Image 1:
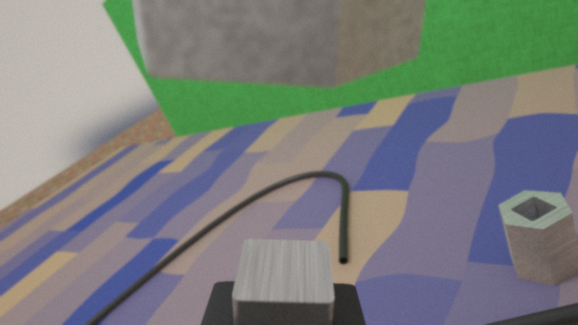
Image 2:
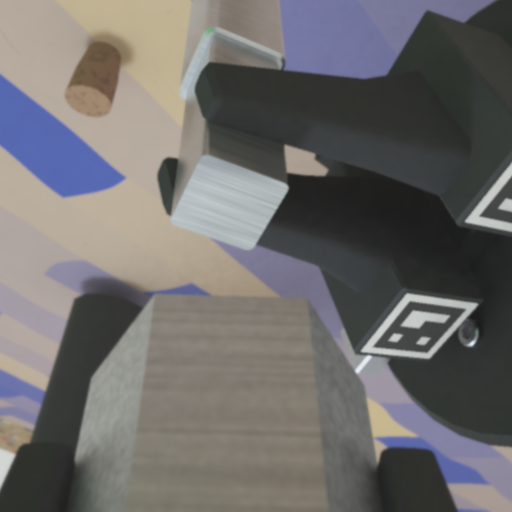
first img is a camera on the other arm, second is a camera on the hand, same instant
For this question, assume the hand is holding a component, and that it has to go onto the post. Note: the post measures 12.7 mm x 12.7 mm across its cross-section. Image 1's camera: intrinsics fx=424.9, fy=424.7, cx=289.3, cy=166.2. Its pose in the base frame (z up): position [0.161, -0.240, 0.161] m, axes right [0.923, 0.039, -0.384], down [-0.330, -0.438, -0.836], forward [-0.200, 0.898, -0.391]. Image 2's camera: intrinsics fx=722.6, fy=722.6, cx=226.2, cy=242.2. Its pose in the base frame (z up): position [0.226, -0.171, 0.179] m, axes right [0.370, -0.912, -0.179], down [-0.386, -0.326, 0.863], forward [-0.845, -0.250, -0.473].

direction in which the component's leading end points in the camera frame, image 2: [0.02, -0.64, 0.77]
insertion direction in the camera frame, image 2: [0.02, -0.64, 0.77]
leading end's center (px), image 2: [228, 379]
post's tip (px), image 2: [228, 204]
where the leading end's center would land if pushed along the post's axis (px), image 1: [272, 273]

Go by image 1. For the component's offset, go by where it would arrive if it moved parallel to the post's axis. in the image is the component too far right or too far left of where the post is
too far left

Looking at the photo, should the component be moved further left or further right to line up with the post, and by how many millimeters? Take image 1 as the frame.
Further right, 1.7 mm
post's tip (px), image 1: [284, 267]

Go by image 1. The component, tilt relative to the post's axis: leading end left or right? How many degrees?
0 degrees
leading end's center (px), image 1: [271, 52]

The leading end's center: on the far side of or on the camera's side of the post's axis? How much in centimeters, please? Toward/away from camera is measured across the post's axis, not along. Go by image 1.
camera's side, 0.11 cm

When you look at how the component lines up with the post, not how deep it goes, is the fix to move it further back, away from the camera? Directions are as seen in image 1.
Yes
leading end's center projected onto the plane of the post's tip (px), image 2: [231, 216]
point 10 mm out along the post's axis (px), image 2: [227, 252]
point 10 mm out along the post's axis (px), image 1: [285, 204]

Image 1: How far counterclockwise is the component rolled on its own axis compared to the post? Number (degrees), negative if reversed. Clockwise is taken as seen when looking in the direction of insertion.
+22
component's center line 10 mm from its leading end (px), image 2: [226, 459]
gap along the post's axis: 2.89 cm

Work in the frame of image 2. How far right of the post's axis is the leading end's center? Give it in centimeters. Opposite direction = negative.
+0.04
